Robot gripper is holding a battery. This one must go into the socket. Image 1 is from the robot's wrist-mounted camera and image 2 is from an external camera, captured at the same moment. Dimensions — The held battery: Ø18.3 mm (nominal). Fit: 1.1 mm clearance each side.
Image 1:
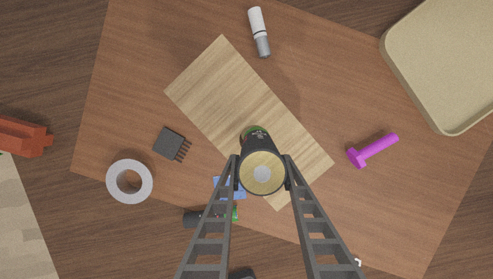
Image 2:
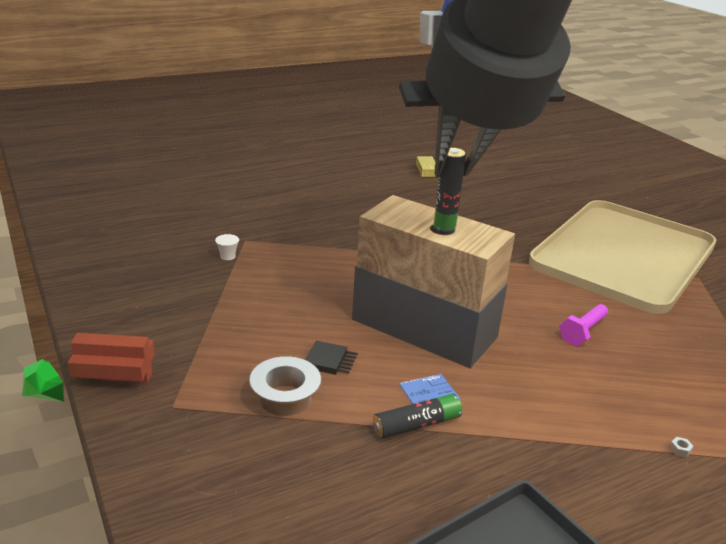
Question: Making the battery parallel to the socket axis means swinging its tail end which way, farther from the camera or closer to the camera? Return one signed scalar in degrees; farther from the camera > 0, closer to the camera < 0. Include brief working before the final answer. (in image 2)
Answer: If it were straight, the battery would be seen about 63° from end-on
It's seen about 61° from end-on
Its tail end leans 63 - 61 = 2° closer to the camera, so its leading end points farther from the camera
Answer: 2

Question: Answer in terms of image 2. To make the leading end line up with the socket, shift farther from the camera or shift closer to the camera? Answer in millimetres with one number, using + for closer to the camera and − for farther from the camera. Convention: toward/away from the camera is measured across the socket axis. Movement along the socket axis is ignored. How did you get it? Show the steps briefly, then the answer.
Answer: Leading end at [444, 226], socket at [442, 229]
Gap along the axis ≈ 1.9 mm
Pushed straight in, it lands at [444, 228]
Its miss has a component of 0.6 px farther from the camera
Scale that way ≈ 0.56 px/mm
Offset = 0.6 / 0.56 = 1.1 mm
Answer: 1.1
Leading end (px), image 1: [256, 139]
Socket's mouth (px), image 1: [254, 139]
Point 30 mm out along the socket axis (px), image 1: [255, 148]
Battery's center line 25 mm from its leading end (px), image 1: [258, 148]
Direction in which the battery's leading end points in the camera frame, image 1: [0.01, -0.17, 0.99]
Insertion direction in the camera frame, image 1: [0.00, -0.13, 0.99]
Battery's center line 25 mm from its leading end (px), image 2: [448, 199]
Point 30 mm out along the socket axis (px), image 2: [446, 195]
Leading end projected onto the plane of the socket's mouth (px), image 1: [256, 139]

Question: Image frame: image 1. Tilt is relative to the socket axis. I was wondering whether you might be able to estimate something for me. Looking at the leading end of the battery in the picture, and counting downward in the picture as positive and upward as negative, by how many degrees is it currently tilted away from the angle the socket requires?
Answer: -2°

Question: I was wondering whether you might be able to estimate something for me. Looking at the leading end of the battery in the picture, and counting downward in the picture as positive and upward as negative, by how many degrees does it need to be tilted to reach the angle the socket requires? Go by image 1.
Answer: +2°

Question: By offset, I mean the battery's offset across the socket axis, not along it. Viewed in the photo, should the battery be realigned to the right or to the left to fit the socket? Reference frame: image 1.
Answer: Left

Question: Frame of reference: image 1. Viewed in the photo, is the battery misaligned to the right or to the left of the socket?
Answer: Right
